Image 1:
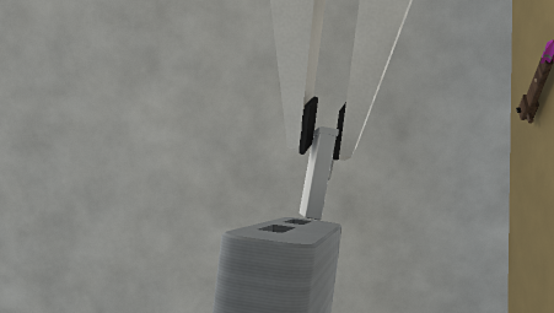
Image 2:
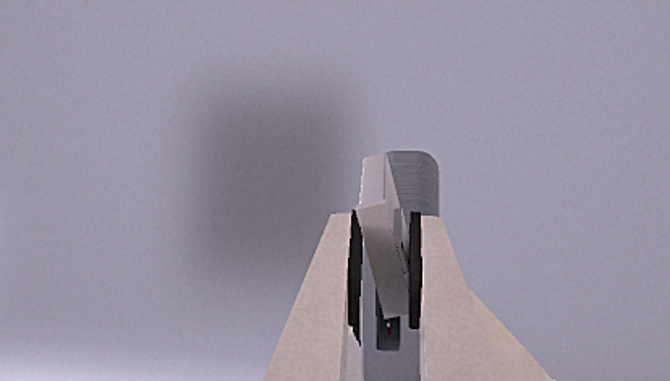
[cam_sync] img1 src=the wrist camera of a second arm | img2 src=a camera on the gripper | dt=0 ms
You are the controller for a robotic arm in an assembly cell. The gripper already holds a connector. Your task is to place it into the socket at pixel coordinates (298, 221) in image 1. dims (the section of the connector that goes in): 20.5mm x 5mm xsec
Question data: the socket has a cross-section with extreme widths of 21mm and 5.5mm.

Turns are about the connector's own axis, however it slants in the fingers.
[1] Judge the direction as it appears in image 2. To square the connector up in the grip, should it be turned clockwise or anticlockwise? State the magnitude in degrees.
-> 15° clockwise
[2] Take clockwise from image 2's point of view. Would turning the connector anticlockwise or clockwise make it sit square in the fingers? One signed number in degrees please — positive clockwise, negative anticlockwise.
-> 15
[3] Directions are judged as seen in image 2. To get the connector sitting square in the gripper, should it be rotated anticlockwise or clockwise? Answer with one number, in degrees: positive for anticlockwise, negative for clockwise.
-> -15
